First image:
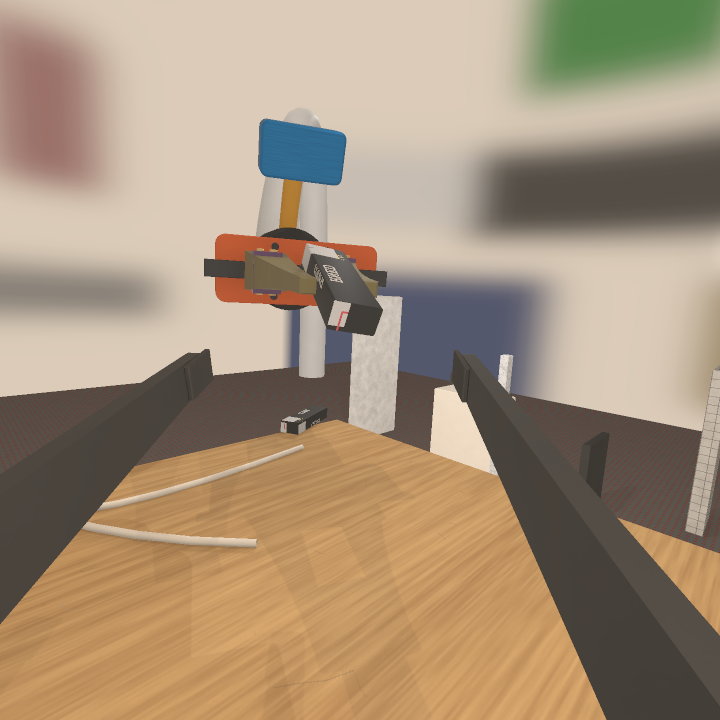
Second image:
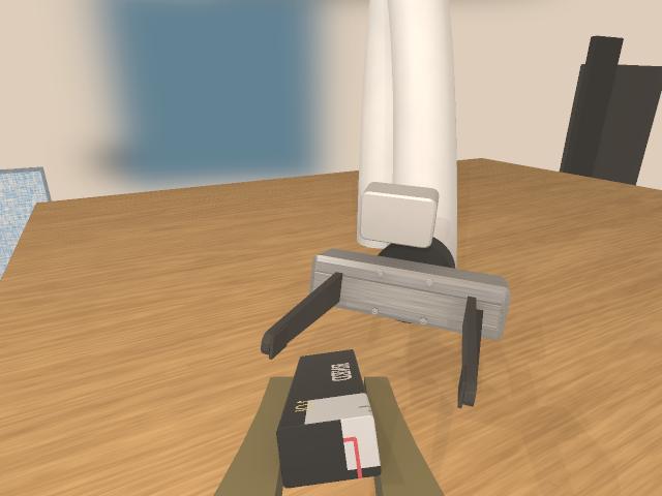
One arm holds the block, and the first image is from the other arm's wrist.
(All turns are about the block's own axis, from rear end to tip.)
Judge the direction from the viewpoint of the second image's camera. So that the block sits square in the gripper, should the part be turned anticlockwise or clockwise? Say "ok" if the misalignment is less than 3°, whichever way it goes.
Clockwise

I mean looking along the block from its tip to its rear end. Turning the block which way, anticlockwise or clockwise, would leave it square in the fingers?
Anticlockwise

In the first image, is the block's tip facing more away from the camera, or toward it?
Toward
